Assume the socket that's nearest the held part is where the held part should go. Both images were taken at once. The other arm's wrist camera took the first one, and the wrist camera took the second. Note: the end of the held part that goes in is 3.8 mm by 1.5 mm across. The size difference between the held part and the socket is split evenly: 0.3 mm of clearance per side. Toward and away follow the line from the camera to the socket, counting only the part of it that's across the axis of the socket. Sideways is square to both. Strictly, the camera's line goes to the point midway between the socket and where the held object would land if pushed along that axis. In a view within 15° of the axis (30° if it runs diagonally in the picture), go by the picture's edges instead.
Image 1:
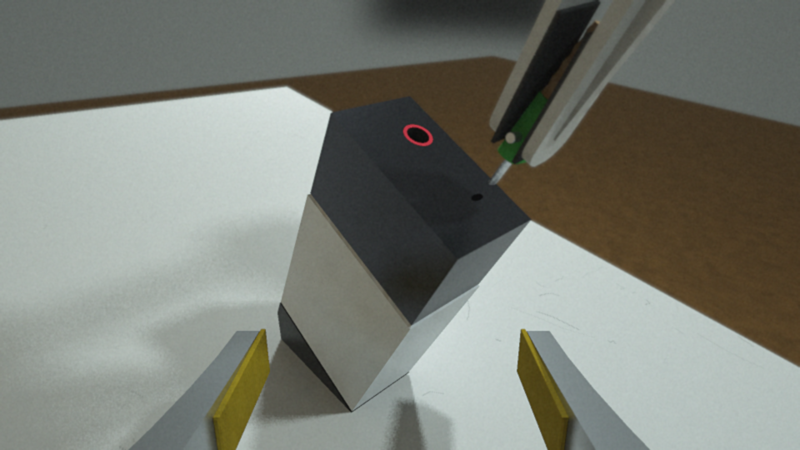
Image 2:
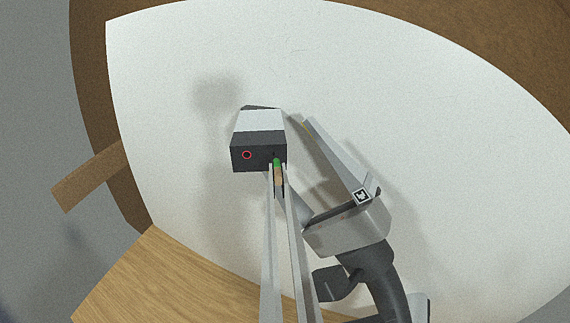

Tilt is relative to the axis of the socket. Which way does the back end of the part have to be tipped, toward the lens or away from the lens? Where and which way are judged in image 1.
Toward the lens
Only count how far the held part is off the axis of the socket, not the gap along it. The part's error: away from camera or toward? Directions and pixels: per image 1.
Toward the camera.
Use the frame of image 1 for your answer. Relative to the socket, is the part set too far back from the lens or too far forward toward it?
Too far forward toward the lens, 1.8 mm.
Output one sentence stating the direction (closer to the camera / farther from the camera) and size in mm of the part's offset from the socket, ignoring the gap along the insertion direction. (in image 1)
The part is 1.8 mm closer to the camera.
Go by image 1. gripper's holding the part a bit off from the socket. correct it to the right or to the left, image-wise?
to the left
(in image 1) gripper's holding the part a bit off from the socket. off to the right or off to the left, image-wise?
to the right
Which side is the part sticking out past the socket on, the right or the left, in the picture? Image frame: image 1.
right
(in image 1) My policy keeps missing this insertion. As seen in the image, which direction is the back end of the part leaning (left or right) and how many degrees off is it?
Right, 4 degrees
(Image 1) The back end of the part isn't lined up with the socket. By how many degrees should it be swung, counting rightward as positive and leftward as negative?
-4°
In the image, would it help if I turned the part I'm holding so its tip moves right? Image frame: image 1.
Yes
